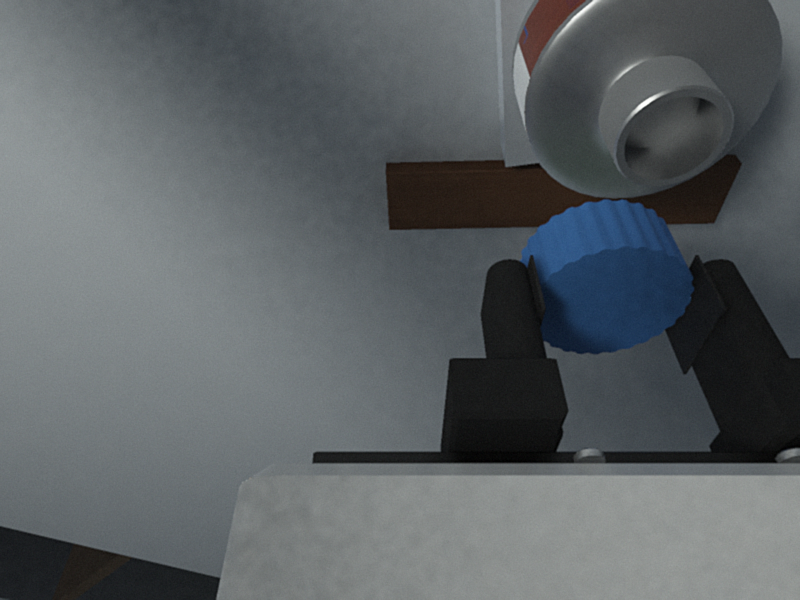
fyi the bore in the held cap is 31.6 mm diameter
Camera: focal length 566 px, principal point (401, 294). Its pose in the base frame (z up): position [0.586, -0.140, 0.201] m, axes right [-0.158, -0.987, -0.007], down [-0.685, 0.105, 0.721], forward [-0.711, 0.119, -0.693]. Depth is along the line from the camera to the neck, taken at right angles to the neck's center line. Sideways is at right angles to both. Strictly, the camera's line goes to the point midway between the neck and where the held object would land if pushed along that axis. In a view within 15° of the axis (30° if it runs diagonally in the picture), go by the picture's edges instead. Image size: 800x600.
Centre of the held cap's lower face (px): (592, 258)
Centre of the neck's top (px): (672, 140)
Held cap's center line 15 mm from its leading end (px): (607, 302)
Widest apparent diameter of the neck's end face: 125 px
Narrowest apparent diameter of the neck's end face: 85 px
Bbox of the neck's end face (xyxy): [616, 88, 731, 186]
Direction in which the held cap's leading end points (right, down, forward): [0.00, -0.73, 0.69]
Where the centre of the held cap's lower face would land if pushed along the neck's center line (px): (572, 197)
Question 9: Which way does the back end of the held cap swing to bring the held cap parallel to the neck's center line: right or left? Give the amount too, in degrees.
Left, 0.1 deg
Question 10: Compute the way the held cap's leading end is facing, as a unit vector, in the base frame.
[0.01, 0.01, -1.00]
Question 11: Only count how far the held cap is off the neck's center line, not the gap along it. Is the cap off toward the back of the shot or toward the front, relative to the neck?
Toward the back
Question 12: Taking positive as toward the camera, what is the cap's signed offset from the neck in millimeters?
-2.6 mm
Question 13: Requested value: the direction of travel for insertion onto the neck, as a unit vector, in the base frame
[0.00, 0.00, -1.00]
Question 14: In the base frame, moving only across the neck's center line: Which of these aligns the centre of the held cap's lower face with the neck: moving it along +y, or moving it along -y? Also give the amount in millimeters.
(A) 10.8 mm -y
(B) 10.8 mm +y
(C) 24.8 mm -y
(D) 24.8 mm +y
C
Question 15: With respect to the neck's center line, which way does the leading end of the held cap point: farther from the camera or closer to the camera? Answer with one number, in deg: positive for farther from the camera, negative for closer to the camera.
-0.5
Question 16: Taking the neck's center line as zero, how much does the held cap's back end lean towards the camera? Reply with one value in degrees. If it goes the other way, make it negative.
-0.5
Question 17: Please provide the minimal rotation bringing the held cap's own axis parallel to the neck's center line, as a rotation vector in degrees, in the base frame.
[0, 0, 0]
